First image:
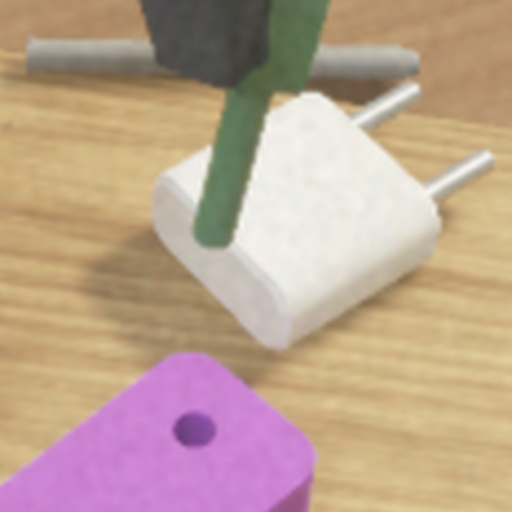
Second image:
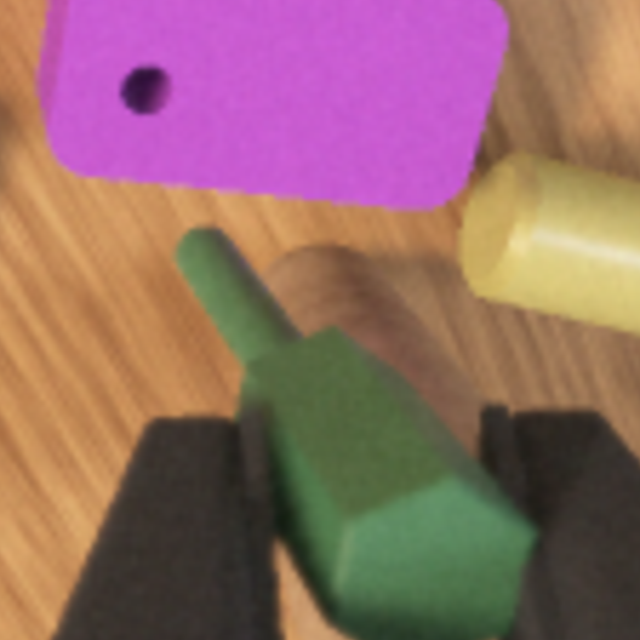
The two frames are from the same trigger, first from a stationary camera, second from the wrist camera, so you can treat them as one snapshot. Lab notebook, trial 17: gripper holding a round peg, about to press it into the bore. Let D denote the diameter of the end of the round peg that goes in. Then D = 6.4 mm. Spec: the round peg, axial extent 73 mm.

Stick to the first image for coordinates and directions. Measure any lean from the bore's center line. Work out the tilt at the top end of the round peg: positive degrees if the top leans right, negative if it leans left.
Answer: +5°
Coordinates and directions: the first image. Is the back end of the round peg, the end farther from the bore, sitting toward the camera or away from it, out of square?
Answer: Toward the camera
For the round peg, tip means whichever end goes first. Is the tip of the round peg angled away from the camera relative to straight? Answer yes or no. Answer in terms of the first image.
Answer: yes
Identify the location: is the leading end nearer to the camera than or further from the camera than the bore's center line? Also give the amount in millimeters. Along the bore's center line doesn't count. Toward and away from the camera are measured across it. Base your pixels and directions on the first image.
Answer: 0.0 mm
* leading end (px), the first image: [213, 231]
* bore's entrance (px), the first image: [194, 429]
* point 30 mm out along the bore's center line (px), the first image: [206, 298]
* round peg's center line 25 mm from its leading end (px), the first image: [240, 129]
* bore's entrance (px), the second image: [147, 91]
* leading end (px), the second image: [204, 253]
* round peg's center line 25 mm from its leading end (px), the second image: [263, 338]
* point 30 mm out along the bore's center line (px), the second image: [183, 194]
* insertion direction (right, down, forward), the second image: [-0.10, -0.51, 0.86]
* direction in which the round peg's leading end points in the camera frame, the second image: [-0.16, -0.37, 0.91]
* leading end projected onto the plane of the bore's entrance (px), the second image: [146, 90]
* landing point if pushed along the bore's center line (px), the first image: [194, 429]
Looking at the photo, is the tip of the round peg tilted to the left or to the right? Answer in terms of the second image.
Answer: To the left.
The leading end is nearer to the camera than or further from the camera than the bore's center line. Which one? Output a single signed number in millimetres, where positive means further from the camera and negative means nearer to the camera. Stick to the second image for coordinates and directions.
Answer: -0.1
